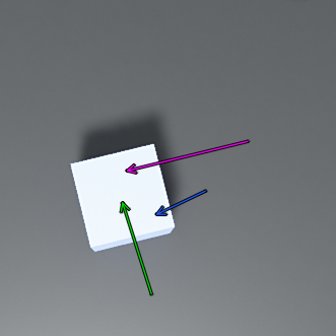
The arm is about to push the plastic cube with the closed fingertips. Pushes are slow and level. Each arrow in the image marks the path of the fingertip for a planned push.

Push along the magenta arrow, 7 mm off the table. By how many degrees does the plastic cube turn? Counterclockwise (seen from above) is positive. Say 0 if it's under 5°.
47

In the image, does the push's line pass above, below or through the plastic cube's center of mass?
Above it

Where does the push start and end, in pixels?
From (248, 141) to (127, 170)
